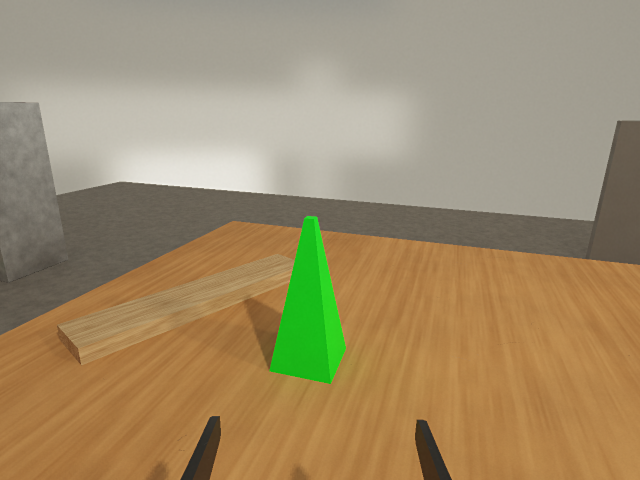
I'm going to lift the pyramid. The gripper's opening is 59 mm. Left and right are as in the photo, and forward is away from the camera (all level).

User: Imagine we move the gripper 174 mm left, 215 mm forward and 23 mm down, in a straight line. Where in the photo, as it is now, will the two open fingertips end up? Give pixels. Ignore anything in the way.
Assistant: (71, 250) and (143, 251)

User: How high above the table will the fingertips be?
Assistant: 51 mm

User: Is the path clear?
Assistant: Yes

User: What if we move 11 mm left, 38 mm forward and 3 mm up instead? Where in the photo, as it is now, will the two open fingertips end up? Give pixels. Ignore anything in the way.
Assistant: (215, 344) and (367, 347)

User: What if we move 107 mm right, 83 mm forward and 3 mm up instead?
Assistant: (474, 299) and (593, 301)

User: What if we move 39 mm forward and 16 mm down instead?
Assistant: (245, 385) and (390, 388)

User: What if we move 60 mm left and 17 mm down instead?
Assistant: (31, 465) and (218, 469)
